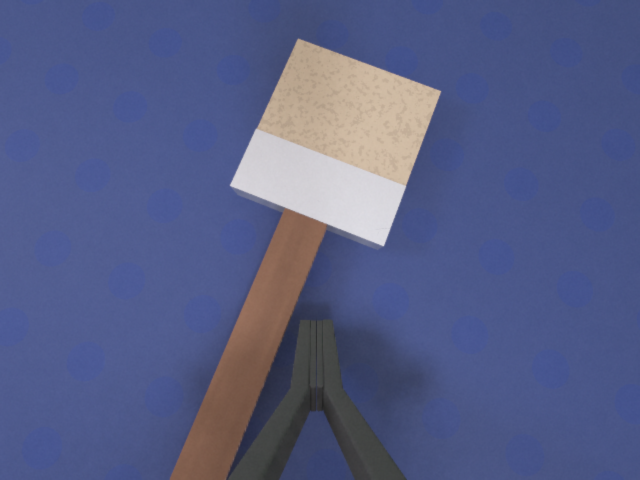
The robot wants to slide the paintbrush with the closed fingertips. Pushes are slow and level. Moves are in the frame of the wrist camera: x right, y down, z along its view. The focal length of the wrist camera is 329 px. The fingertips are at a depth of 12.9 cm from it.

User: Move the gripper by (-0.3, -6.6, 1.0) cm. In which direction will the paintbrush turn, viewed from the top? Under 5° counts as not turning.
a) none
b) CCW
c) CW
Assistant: a
